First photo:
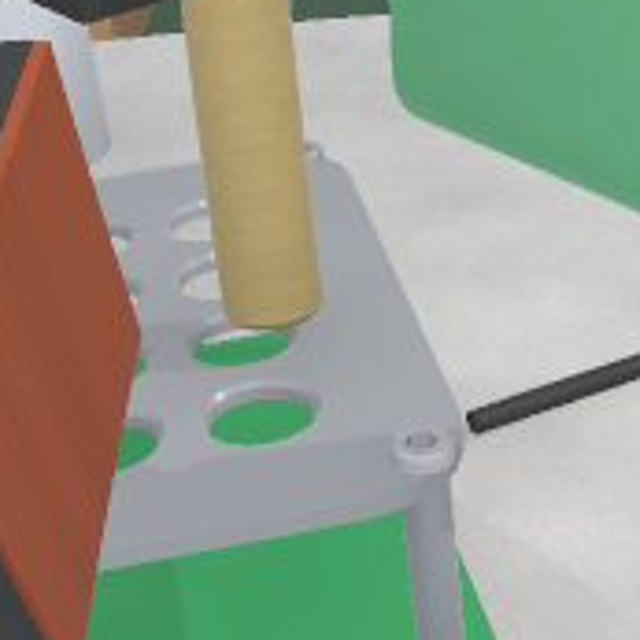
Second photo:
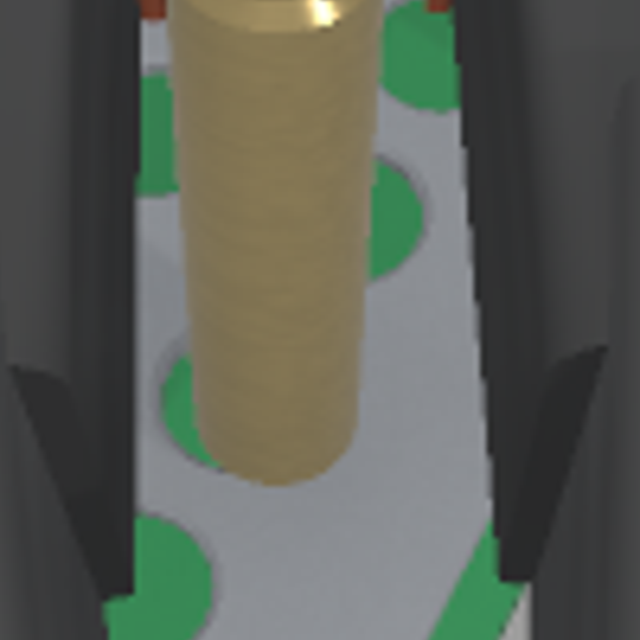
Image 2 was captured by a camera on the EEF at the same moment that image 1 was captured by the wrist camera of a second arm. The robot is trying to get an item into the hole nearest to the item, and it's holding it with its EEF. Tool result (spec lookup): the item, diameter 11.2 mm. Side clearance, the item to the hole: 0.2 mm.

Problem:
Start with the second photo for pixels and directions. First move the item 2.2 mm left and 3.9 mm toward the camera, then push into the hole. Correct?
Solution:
Not yet. That move goes the wrong way. Tilt the item's rear end 3° left and 4° toward the camera, pivoting on its lower end. Shift the item 2.2 mm left and 3.9 mm away from the camera. Then push it straight in.
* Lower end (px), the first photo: (274, 314)
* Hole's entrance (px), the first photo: (240, 336)
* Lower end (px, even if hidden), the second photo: (276, 420)
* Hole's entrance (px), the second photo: (240, 390)
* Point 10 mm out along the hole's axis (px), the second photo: (231, 333)
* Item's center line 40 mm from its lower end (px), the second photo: (275, 84)
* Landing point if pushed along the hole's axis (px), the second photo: (278, 436)
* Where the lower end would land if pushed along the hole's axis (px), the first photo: (278, 338)
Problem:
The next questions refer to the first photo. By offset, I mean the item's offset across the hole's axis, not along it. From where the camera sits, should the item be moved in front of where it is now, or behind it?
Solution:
behind
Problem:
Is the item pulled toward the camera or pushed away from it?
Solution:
pulled
